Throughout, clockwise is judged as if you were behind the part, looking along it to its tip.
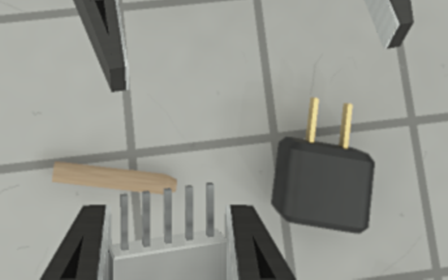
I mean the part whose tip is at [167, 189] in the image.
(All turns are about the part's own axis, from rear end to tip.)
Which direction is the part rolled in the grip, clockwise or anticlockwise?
clockwise
